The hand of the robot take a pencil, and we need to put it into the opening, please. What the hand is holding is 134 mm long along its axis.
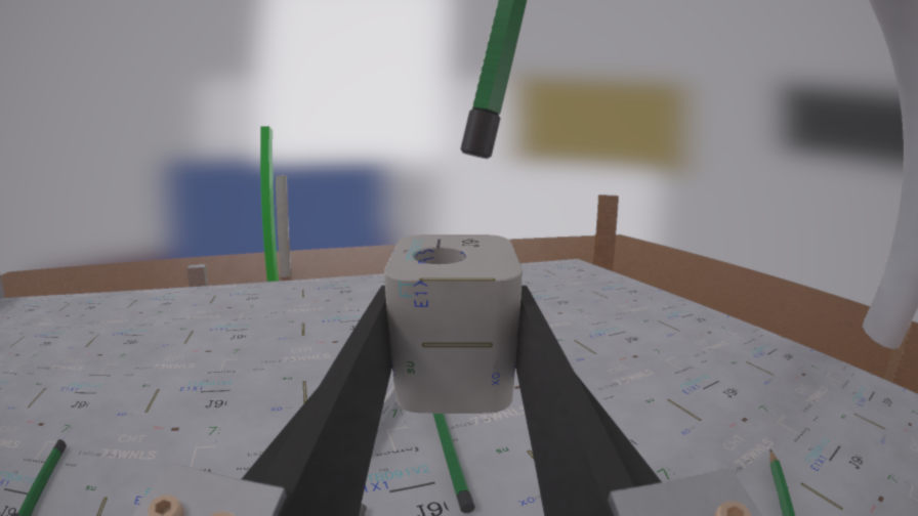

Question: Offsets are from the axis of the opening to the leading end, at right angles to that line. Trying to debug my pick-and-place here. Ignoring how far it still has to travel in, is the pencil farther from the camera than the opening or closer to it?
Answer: Farther
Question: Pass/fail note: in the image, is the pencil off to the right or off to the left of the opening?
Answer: Off to the right
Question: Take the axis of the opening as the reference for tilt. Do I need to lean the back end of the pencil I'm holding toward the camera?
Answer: Yes.
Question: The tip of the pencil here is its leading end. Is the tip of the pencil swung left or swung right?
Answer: It's swung left.
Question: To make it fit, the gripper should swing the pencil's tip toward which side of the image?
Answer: Right
